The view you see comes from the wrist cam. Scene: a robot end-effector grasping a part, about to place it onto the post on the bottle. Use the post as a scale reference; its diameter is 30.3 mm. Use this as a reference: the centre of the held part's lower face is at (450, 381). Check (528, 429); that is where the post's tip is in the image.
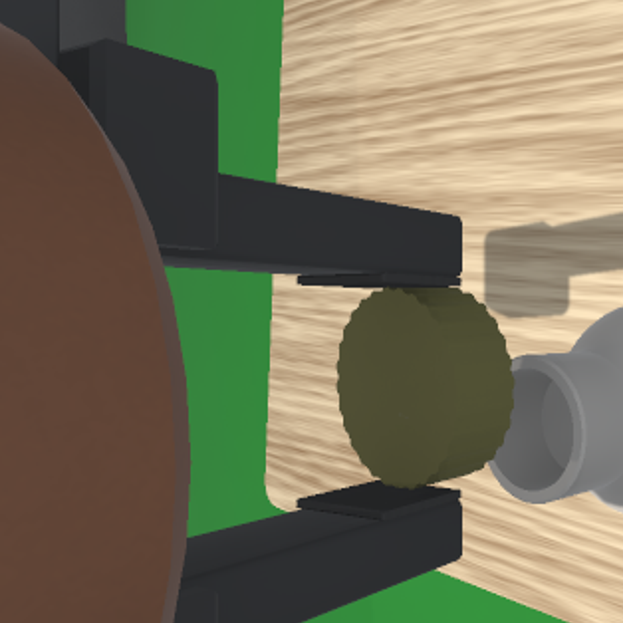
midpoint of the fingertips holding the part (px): (419, 386)
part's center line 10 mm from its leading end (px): (402, 387)
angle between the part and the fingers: 10 degrees
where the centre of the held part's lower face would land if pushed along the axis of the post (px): (510, 376)

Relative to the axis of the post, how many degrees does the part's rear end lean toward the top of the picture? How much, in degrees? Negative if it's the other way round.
-2

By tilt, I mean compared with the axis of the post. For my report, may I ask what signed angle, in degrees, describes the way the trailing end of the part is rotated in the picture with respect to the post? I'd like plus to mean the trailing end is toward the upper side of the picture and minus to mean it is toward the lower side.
-2°

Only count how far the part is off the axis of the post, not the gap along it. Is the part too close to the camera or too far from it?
Too far

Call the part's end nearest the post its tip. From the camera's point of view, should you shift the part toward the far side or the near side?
The near side
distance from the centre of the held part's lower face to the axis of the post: 11.7 mm
